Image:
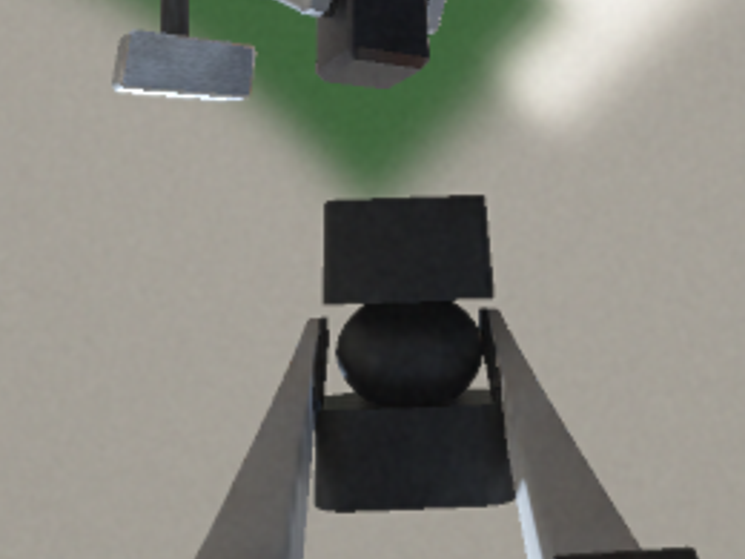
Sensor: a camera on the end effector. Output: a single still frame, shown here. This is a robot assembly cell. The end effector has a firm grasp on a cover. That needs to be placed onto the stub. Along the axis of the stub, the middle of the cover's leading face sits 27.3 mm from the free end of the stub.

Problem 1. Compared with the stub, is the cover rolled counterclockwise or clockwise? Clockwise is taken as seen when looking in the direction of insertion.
counterclockwise
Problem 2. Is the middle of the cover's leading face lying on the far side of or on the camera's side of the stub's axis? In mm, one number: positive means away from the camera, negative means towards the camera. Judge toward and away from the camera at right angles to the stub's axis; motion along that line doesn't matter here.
1.6
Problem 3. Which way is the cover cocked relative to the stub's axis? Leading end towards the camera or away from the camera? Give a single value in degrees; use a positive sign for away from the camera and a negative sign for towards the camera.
0
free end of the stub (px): (372, 75)
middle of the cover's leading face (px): (404, 207)
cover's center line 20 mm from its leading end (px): (408, 321)
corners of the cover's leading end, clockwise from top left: (322, 200), (486, 194), (471, 213), (337, 218)
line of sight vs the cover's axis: 83 deg
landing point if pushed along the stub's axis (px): (399, 76)
